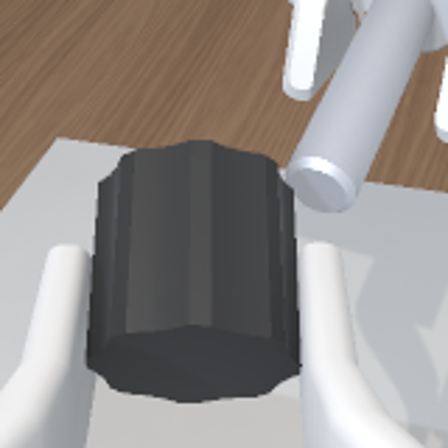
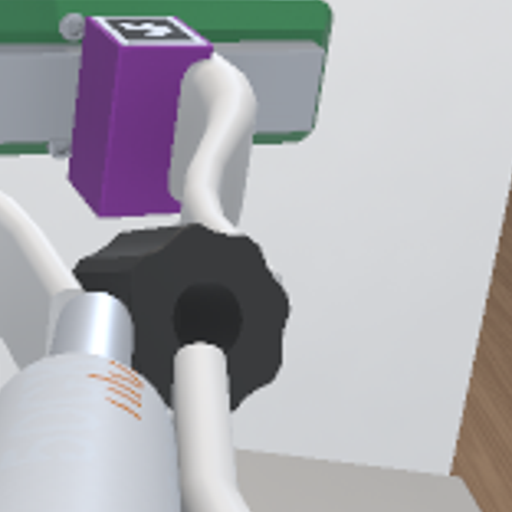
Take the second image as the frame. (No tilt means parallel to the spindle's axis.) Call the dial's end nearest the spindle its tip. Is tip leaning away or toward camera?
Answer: toward
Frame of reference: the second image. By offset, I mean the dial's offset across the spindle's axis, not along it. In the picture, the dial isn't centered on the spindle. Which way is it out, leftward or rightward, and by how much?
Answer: Rightward, 12.2 mm
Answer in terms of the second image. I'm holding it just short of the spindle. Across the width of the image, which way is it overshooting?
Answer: To the right.
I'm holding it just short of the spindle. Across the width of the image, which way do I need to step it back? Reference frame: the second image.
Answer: To the left.
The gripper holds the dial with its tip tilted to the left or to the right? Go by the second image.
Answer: The tip is tilted to the right.
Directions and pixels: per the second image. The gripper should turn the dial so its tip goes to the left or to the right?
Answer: So the tip goes to the left.
